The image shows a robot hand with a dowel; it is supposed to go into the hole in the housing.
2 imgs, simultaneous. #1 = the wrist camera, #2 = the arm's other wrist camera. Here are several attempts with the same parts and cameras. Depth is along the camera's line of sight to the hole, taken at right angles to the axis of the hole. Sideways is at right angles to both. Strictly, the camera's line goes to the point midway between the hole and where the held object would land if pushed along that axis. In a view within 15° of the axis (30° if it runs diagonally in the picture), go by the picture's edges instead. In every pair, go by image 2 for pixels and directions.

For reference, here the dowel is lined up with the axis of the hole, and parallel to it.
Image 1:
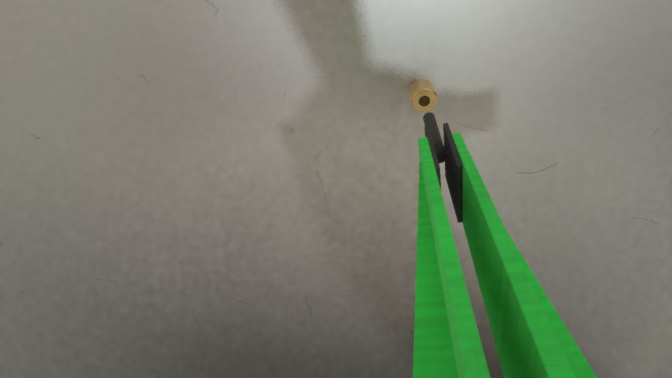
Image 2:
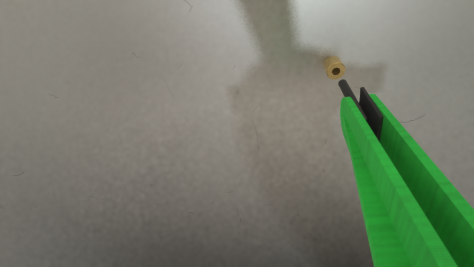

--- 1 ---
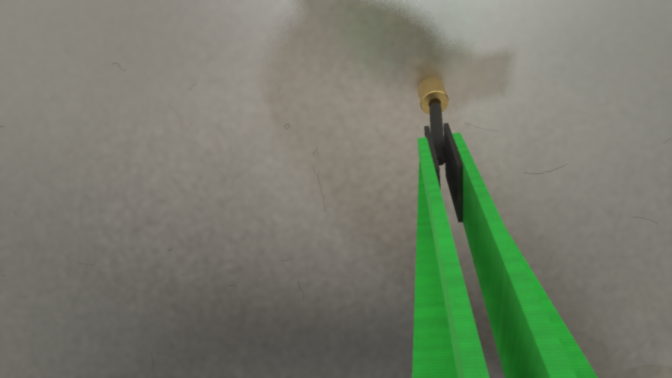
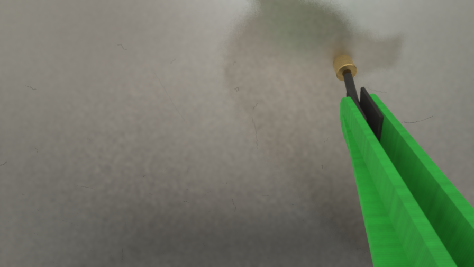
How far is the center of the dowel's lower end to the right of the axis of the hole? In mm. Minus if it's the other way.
-0.2
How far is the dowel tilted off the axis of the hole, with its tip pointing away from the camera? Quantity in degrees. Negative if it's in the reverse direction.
-1
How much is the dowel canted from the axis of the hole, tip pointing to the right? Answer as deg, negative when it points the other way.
6
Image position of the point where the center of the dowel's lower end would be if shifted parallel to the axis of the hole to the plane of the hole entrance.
(346, 73)

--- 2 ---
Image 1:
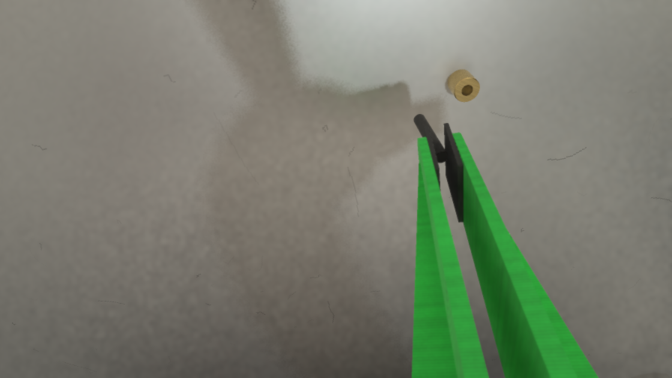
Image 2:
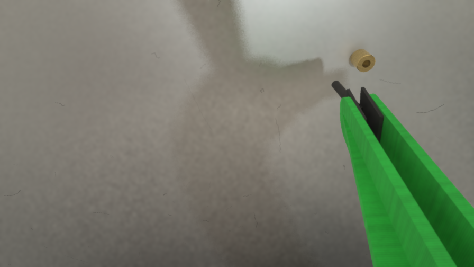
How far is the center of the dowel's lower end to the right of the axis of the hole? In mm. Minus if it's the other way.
-21.3
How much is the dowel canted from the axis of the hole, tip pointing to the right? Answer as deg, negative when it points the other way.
-2
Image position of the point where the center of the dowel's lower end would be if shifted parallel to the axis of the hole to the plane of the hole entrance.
(326, 72)

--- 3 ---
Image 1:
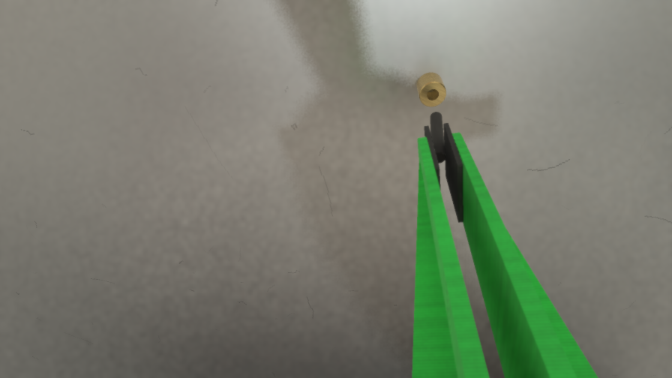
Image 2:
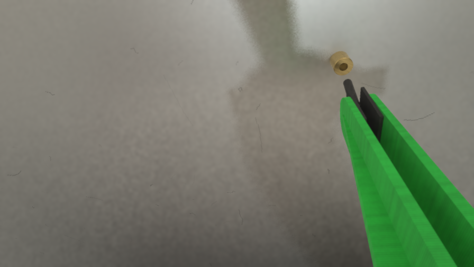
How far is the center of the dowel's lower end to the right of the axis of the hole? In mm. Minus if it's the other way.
-2.6
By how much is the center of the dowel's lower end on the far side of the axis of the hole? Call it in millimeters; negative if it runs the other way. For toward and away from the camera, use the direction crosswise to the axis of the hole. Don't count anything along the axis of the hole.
4.0
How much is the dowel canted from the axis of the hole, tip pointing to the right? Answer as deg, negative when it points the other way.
5
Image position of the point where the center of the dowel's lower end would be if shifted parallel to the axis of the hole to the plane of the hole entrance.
(342, 73)

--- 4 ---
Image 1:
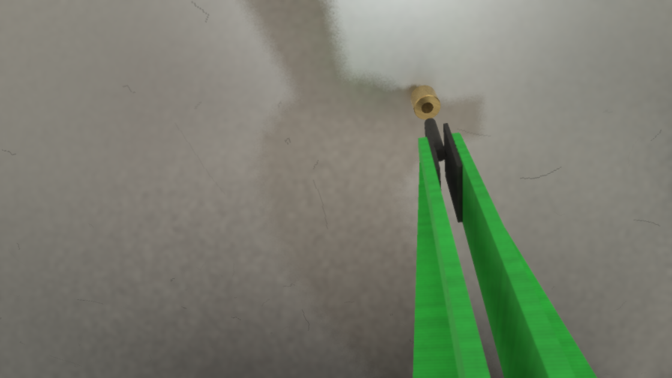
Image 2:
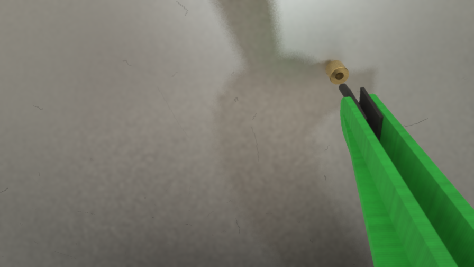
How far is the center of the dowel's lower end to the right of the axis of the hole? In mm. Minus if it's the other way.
-1.9
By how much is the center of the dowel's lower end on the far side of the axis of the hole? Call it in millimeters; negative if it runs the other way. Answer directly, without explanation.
2.5
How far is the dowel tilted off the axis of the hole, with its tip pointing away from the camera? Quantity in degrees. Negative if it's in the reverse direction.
7
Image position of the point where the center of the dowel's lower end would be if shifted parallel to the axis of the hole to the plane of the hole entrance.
(338, 80)
